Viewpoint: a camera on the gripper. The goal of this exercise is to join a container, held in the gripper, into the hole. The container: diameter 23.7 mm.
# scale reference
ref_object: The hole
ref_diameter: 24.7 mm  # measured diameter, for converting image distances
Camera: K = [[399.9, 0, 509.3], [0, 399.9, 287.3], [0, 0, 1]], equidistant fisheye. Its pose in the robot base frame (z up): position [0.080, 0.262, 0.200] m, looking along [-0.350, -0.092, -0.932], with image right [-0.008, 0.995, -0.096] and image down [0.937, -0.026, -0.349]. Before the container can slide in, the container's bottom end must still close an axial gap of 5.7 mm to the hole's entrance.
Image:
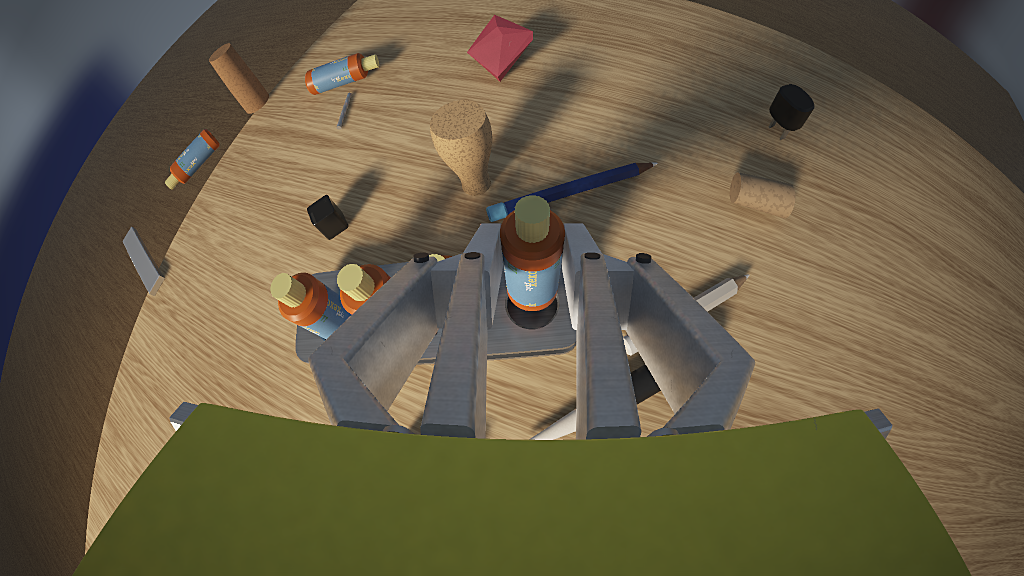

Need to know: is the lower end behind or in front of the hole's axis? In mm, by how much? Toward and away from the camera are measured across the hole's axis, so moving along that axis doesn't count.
4.8 mm behind
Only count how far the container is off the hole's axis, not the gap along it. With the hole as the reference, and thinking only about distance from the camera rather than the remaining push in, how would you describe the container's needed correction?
Closer to the camera
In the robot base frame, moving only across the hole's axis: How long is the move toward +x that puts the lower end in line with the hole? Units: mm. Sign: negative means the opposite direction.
4.8
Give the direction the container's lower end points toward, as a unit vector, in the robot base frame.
[0.08, -0.05, -1.00]
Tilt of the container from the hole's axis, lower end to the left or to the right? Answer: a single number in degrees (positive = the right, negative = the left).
-3.1
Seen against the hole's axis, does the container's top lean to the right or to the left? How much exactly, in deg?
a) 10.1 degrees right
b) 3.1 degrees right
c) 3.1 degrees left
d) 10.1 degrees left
b
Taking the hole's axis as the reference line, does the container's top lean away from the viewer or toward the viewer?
away
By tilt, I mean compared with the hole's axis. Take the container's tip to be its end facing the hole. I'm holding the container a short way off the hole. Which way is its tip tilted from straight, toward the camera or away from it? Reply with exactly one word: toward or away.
toward
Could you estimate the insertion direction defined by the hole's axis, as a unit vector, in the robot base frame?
[0.00, 0.00, -1.00]
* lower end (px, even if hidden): (532, 289)
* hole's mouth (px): (532, 302)
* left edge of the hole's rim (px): (506, 306)
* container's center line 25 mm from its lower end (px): (532, 264)
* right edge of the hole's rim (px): (557, 299)
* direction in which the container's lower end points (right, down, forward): [0.05, 0.42, 0.91]
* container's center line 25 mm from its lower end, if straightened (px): (529, 268)
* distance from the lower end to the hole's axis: 4.8 mm
